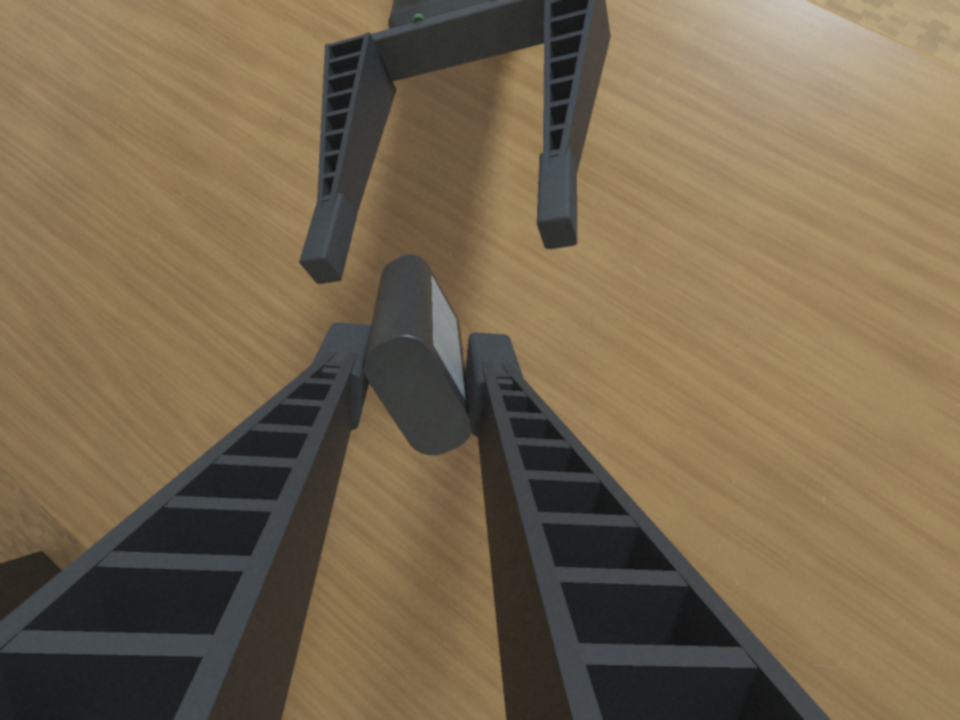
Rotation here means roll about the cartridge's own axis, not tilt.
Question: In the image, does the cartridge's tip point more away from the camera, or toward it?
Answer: Away
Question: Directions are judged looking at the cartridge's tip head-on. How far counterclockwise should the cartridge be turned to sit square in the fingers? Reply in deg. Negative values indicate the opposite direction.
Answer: 32
